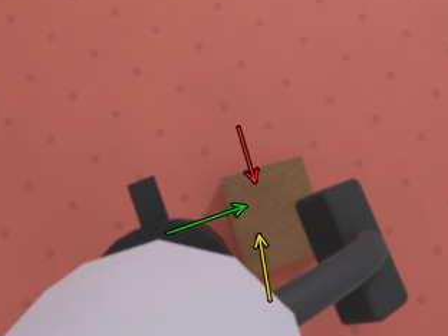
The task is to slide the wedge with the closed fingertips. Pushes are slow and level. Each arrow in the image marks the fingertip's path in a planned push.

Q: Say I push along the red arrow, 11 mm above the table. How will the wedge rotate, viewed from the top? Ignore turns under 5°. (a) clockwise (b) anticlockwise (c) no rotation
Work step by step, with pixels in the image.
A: The push goes from (238, 126) to (254, 181).
In the image, it goes mostly down.
The center of mass is at (264, 216).
The push's line passes through the center of mass.
Pushing down, through the center of mass, slides it with almost no turn.
Answer: c
